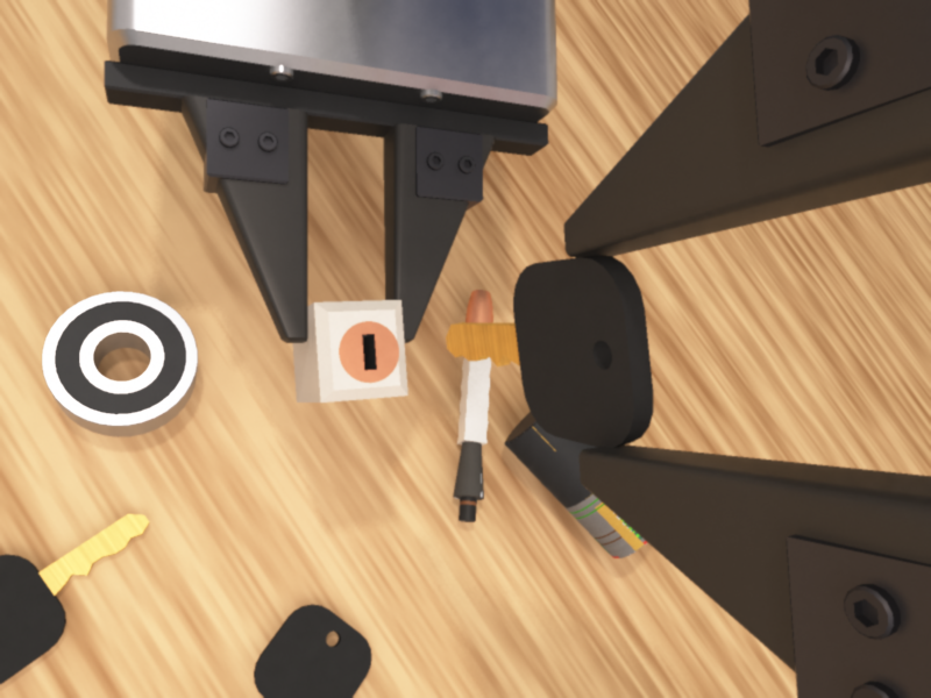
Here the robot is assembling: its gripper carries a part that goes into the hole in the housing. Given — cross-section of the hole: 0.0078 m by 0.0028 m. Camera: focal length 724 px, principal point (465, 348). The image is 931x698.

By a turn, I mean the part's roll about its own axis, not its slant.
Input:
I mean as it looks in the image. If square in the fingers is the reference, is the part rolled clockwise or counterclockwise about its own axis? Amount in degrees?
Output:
counterclockwise, 7 degrees
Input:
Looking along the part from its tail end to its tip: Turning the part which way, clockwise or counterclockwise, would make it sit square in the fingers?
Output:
clockwise
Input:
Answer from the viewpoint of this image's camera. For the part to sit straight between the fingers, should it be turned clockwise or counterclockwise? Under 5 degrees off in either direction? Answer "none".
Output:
clockwise
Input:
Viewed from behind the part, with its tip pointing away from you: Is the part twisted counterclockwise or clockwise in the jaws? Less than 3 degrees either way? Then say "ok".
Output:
counterclockwise
